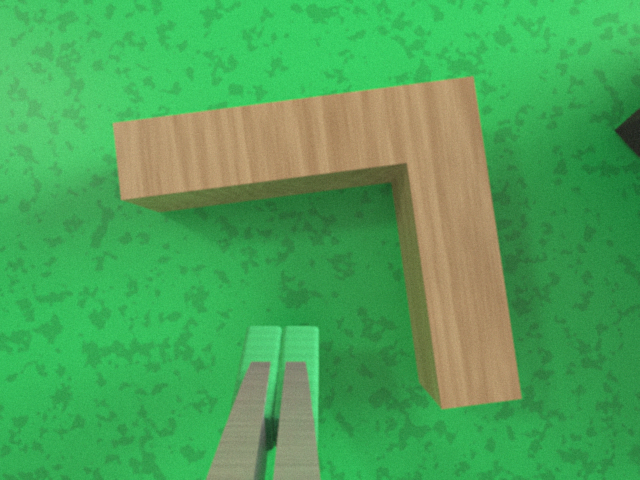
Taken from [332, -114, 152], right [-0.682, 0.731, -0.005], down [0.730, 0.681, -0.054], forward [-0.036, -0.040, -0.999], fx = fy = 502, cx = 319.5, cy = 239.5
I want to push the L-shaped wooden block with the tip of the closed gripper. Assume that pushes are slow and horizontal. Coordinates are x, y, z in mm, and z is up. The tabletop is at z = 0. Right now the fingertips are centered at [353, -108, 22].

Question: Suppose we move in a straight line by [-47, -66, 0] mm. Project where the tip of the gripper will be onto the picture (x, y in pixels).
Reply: [225, 38]

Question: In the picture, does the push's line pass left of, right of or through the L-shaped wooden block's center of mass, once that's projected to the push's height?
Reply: Left of it

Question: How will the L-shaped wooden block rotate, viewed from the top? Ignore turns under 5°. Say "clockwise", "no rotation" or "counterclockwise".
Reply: clockwise
